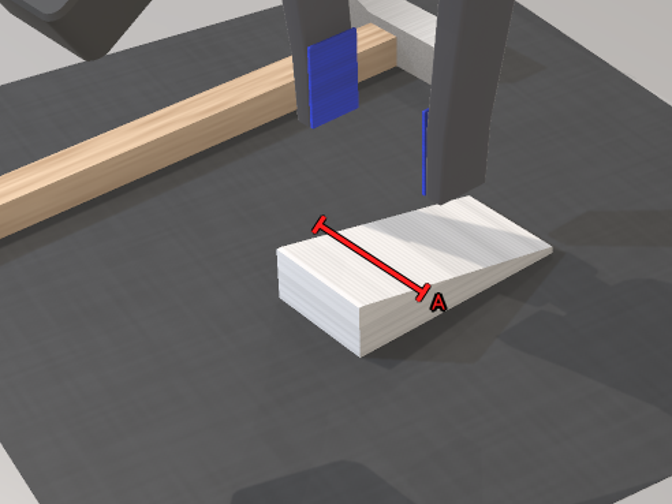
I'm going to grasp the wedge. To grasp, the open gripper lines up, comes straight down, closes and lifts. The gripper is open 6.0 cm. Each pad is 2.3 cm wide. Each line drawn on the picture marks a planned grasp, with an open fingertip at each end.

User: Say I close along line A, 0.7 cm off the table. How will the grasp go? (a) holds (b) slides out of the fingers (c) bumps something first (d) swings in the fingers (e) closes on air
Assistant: c
